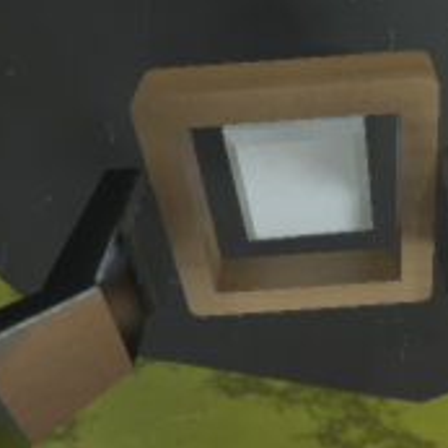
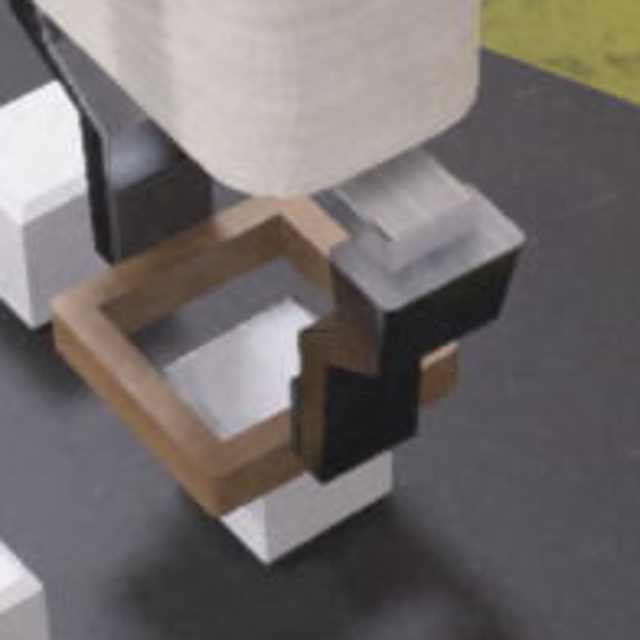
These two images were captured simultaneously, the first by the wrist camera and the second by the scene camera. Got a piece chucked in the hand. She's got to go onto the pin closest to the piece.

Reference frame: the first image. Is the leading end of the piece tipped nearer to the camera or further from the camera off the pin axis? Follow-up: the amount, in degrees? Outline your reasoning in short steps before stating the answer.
Leading end at (299, 180)
10 mm back along its center line: (298, 216)
If it were straight, that would be at (298, 216)
The difference has a component of 0.0 px nearer to the camera
At about 5.08 px/mm, that's 0.0 / 5.08 = 0.0 mm
Its rear end leans asin(0.0 / 10) = 0° that way
So: 0 deg

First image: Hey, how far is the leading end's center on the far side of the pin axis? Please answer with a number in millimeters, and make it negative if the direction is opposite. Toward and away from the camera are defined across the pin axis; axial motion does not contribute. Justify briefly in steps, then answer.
The first image: leading end at (299, 180), pin at (302, 190)
The second image: leading end at (254, 366), pin at (277, 367)
Let g be the gap along the axis, d the offset away from the first image's camera, and s the offset to the right in the first image
s ≈ -0.5 mm
In the first image it looks -1.6 mm out along the axis: 0.58 g + 0.82 d = -1.6
In the second image it looks -3.3 mm across the axis (right is positive): 0.9 d - 0.44 s = -3.3
Solving: g = 2.8 mm, d = -3.9 mm
So: -3.9

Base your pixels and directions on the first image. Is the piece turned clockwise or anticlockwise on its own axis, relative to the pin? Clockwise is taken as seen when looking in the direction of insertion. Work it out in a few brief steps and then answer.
Across its leading end, its midline runs from (172, 189) to (427, 171)
Matched to the pin, that would run from (173, 193) to (427, 167)
So it's rolled about 2° clockwise
So: clockwise
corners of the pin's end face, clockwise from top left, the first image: (235, 147), (353, 135), (362, 228), (256, 238)
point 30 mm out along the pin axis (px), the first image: (299, 314)
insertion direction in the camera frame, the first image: [-0.03, -0.64, 0.77]
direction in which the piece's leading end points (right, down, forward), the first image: [-0.03, -0.64, 0.77]
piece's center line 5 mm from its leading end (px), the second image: (253, 342)
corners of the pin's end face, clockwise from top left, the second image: (183, 359), (290, 299), (372, 375), (263, 437)
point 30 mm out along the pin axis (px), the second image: (271, 221)
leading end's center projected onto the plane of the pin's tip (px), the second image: (255, 378)
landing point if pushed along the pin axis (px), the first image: (299, 171)
